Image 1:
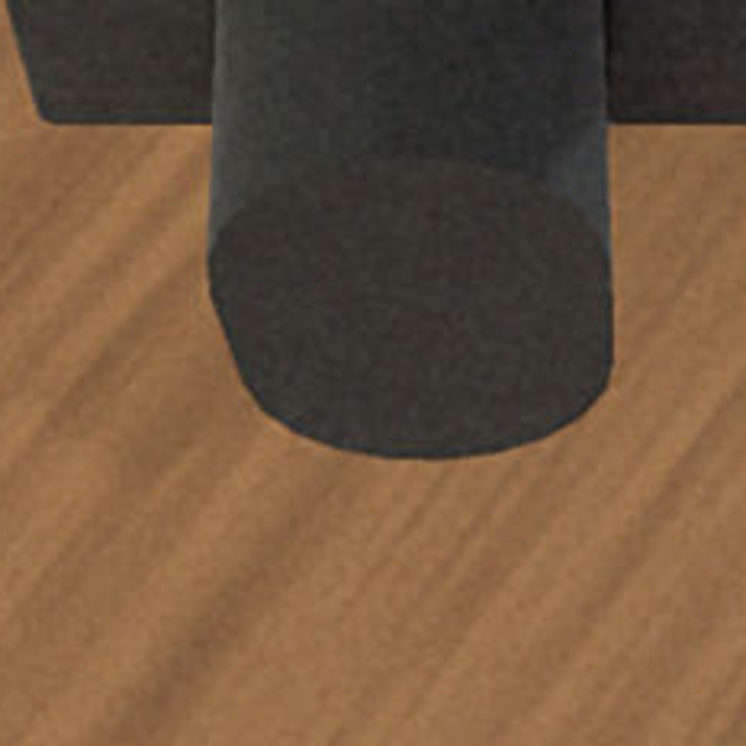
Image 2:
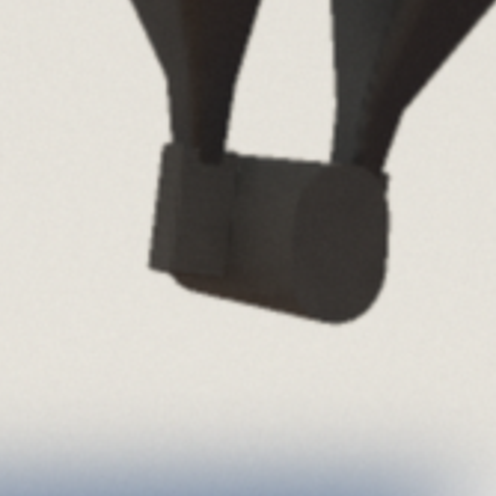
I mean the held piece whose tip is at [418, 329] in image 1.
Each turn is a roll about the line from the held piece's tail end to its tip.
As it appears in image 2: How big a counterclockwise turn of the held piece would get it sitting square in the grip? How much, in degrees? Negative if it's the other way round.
-6
